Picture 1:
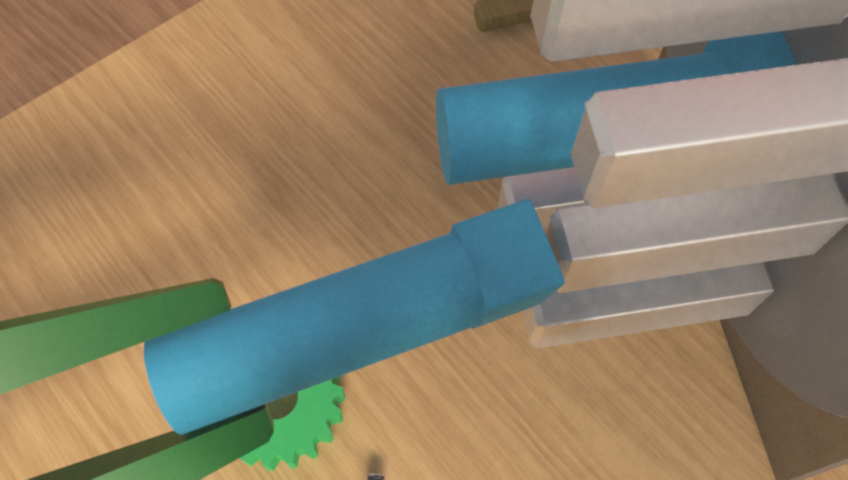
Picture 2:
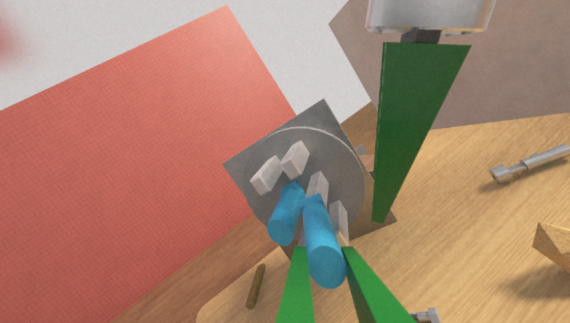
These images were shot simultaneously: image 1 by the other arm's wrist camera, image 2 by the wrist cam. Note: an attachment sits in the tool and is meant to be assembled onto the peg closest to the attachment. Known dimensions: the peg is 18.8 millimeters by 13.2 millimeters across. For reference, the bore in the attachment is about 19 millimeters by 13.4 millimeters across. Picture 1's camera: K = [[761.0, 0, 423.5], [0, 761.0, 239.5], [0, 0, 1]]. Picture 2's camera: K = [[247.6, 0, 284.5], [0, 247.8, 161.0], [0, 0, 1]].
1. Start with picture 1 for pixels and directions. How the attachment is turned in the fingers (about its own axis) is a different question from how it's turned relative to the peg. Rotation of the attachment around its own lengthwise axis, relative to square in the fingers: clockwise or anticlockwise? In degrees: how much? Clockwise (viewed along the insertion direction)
anticlockwise, 21°

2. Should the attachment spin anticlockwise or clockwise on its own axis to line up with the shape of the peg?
anticlockwise

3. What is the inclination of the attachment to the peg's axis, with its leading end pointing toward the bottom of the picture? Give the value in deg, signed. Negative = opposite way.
-11

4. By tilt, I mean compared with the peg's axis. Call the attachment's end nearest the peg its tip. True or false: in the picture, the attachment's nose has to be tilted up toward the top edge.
False

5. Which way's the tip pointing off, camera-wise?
Away from the camera.

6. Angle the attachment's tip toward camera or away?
toward

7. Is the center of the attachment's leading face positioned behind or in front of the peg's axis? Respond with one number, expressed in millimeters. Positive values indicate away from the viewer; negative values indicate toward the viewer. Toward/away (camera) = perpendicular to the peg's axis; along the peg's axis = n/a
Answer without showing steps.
0

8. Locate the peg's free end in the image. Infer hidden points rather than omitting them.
[550, 253]

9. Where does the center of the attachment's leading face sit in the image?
[535, 253]

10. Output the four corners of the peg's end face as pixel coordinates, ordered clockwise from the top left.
[550, 214], [562, 259], [551, 289], [540, 247]

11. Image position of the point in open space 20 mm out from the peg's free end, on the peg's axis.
[463, 266]

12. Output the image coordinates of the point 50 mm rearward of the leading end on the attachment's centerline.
[325, 328]

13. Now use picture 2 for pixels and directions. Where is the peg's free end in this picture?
[314, 206]

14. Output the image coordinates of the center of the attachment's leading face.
[314, 208]

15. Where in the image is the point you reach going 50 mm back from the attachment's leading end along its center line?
[320, 236]

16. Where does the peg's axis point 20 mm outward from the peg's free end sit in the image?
[312, 218]

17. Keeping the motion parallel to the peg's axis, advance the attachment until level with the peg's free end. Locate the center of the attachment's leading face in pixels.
[314, 207]

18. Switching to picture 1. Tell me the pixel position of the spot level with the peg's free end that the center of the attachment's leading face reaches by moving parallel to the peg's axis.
[550, 251]
